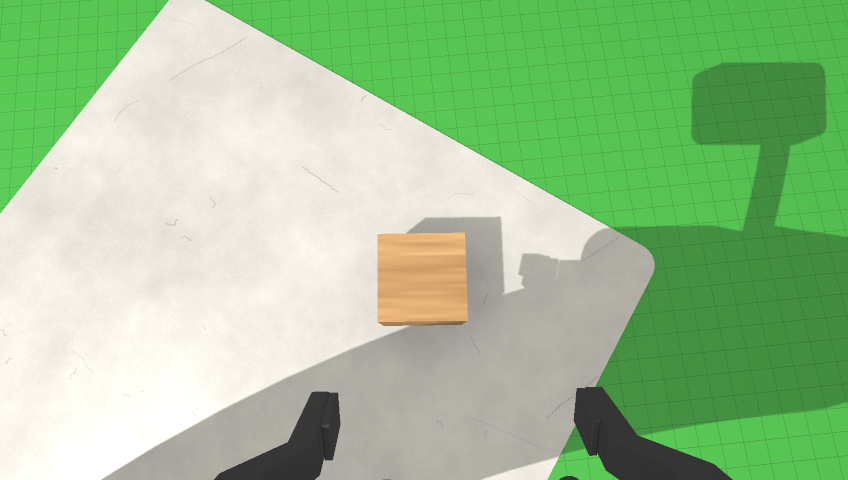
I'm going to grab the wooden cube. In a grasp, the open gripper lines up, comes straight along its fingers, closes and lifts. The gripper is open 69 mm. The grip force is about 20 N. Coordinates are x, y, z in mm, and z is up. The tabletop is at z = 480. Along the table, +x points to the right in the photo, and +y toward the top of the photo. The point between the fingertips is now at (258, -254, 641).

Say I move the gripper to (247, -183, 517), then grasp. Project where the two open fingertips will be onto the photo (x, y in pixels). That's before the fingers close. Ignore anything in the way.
(359, 249) and (483, 247)

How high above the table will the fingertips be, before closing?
37 mm

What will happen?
It's held firmly, and lifts cleanly.
